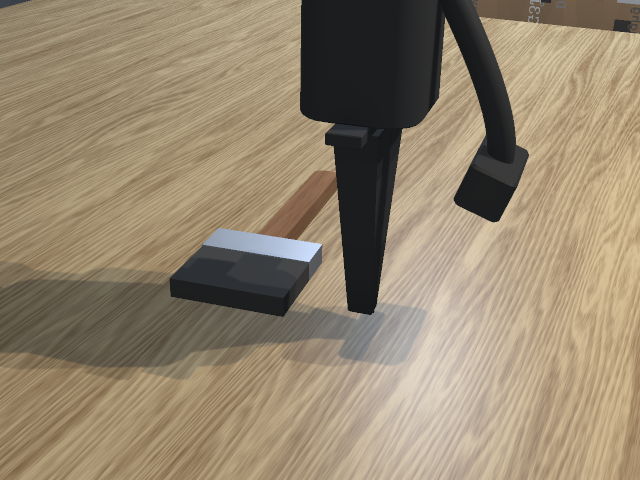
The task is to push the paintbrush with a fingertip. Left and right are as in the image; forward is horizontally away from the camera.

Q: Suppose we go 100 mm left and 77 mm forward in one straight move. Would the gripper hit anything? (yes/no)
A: yes
